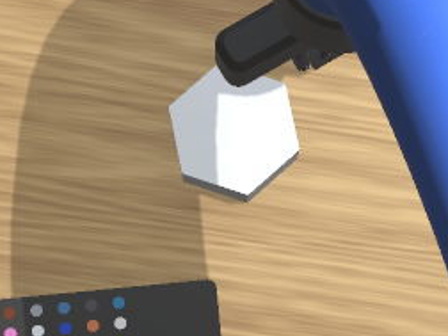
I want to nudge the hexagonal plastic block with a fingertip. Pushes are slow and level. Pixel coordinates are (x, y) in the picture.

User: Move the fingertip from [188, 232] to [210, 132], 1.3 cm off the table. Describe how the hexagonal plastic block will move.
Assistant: It slides, and turns clockwise by about 20° (seen from above).
